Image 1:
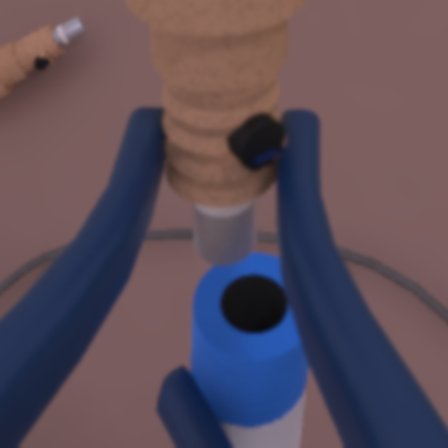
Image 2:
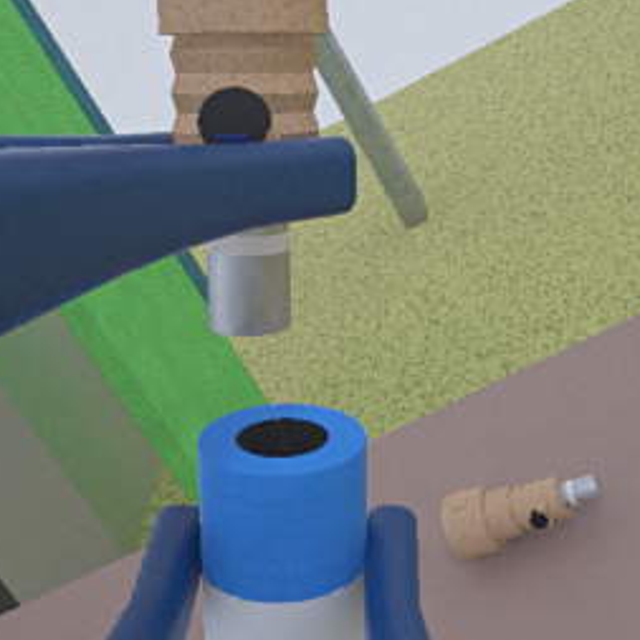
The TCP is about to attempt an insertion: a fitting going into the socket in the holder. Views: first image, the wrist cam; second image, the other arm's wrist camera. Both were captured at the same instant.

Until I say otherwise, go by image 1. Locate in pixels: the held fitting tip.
[225, 242]
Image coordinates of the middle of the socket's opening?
[254, 303]
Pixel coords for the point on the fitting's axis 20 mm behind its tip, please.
[222, 142]
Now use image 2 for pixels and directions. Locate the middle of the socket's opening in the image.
[282, 437]
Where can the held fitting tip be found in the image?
[250, 327]
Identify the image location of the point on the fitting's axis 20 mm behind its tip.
[247, 170]
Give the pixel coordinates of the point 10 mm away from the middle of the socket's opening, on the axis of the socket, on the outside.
[281, 361]
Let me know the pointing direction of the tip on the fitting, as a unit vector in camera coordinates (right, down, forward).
[0.01, 0.99, 0.11]
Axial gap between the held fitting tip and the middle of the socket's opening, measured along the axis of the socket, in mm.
13.2 mm
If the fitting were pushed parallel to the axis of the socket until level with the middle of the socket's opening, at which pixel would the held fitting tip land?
[253, 424]
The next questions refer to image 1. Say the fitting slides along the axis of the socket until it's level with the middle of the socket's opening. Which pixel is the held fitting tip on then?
[222, 299]
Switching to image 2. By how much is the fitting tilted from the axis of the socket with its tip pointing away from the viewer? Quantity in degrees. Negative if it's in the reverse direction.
-6
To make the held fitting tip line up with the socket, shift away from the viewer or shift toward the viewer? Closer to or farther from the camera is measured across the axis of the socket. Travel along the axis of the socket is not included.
toward
